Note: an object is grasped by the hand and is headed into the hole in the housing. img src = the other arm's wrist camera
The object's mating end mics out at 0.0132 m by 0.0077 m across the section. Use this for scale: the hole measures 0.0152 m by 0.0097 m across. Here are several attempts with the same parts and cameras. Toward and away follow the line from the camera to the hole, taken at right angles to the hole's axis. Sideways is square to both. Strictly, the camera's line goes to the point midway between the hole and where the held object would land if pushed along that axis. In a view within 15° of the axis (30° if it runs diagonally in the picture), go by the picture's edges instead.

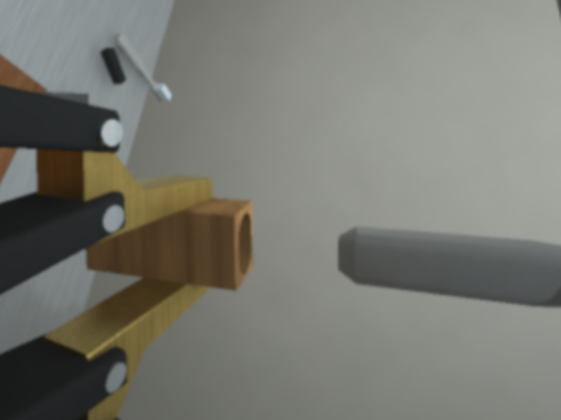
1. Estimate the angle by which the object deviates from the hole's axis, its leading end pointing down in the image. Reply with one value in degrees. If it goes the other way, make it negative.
0

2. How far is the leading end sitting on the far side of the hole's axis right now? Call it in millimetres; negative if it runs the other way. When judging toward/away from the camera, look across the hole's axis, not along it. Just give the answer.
0.0

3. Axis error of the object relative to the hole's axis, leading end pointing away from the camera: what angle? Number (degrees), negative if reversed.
0

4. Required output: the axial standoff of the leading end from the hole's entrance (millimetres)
22.9 mm

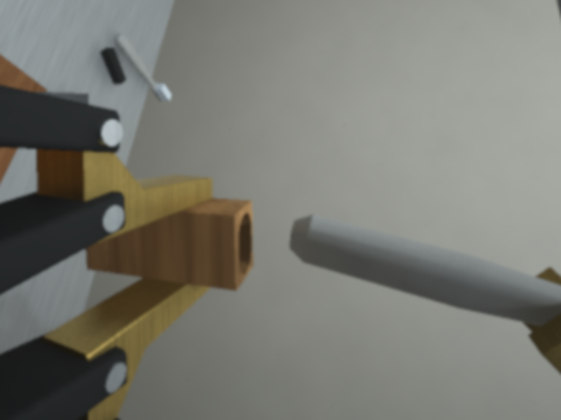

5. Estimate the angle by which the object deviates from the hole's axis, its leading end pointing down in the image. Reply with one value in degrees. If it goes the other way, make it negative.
-10

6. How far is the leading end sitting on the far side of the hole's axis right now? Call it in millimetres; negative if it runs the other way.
-1.2

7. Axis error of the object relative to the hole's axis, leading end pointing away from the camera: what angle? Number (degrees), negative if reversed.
-5

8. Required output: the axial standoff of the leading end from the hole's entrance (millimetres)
11.9 mm

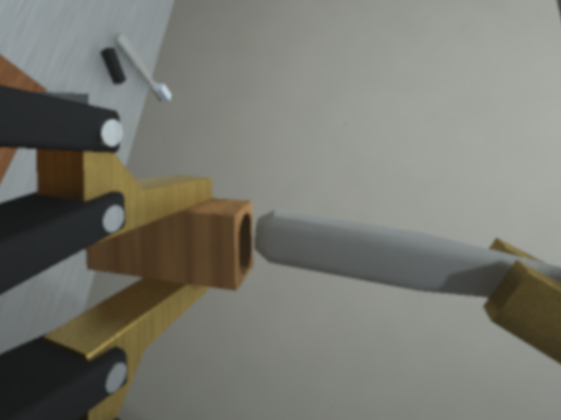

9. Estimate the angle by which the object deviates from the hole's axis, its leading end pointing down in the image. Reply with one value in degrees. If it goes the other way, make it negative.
-4

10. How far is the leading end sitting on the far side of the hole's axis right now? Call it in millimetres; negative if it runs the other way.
-1.2

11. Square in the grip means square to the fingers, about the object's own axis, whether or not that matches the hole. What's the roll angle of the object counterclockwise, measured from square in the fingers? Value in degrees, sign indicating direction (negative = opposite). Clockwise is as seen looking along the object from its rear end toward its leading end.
0

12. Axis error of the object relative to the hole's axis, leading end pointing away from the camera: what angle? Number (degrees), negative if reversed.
-7

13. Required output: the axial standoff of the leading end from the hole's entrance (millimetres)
3.0 mm

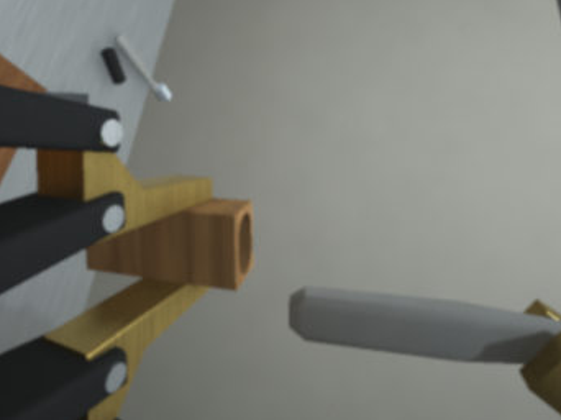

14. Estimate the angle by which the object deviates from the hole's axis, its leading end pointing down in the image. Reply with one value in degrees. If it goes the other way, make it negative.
2

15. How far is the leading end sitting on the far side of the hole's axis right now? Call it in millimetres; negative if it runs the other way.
9.9

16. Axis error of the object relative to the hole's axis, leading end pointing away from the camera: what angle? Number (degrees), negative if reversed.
-3

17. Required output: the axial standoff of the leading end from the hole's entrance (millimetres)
10.8 mm

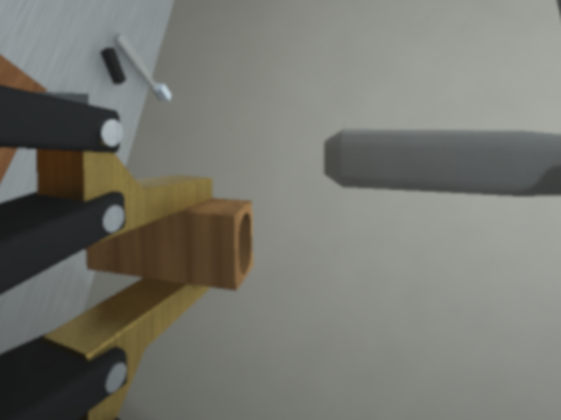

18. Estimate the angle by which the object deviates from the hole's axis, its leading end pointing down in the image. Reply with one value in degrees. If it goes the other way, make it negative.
0

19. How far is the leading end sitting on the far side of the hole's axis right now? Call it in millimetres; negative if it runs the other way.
-7.2

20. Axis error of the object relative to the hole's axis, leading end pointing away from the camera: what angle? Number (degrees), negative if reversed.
0

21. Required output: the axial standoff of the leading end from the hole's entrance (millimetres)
19.8 mm

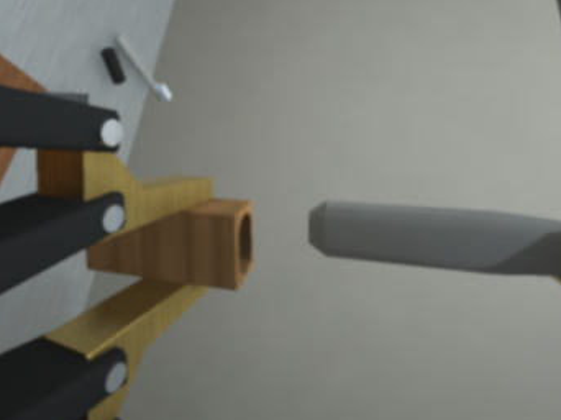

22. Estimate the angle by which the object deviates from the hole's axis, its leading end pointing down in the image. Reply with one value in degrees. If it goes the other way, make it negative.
0

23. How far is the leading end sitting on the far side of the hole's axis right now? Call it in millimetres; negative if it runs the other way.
-2.2

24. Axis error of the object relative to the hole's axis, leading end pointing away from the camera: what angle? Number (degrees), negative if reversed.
0

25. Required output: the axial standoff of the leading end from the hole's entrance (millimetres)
16.2 mm

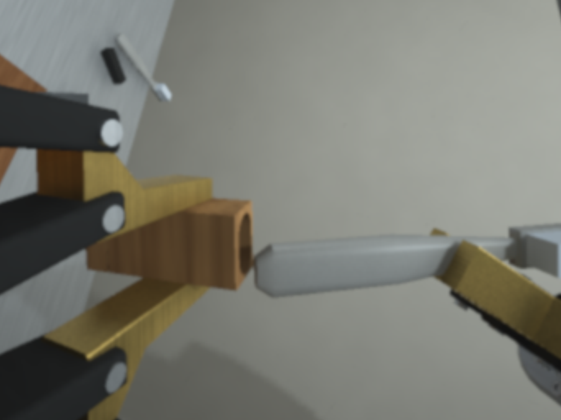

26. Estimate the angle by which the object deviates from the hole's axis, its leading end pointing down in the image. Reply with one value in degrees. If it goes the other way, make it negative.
11

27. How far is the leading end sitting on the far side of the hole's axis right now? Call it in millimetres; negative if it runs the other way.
2.8

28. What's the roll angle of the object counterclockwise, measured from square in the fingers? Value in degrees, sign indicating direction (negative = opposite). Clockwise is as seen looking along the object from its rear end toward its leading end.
0

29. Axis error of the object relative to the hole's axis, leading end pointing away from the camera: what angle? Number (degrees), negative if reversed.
-26

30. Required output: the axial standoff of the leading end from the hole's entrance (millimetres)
2.6 mm
